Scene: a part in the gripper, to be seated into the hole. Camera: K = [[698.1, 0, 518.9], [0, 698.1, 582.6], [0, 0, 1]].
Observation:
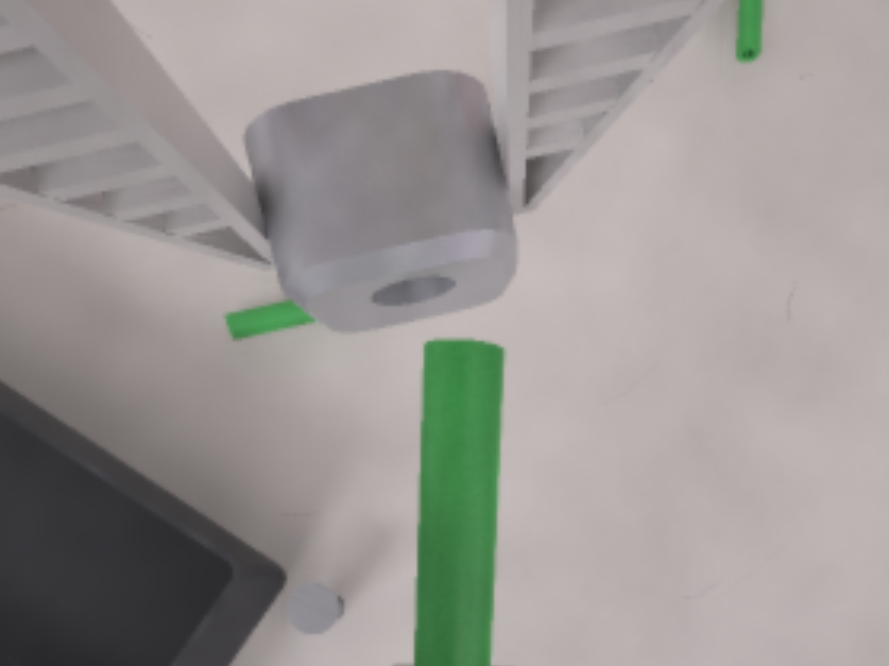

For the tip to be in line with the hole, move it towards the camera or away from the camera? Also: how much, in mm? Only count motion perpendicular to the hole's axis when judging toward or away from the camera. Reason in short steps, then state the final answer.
Tip at [464, 348], hole at [413, 291]
Gap along the axis ≈ 8.2 mm
Pushed straight in, it lands at [450, 286]
Its miss has a component of 2.5 px away from the camera
Scale that way ≈ 2.14 px/mm
Offset = 2.5 / 2.14 = 1.2 mm
Answer: towards, 1.2 mm
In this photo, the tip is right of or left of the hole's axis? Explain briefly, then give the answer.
Tip at [464, 348], hole at [413, 291]
Gap along the axis ≈ 8.2 mm
Pushed straight in, it lands at [450, 286]
Its miss has a component of 37.8 px right
Scale that way ≈ 7.49 px/mm
Offset = 37.8 / 7.49 = 5.0 mm
Answer: right
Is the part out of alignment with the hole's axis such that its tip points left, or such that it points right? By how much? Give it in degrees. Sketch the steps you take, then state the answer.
Tip at [464, 348]
30 mm back along its center line: [456, 567]
If it were straight, that would be at [511, 562]
The difference has a component of 54.8 px left
At about 7.06 px/mm, that's 54.8 / 7.06 = 7.8 mm
Its back end leans asin(7.8 / 30) = 15° that way, so its tip points right
Answer: right, 15 deg
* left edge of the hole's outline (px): [371, 300]
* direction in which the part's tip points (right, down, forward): [0.05, -0.99, -0.11]
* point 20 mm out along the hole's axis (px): [447, 441]
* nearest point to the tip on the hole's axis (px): [427, 354]
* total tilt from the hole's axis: 15 deg
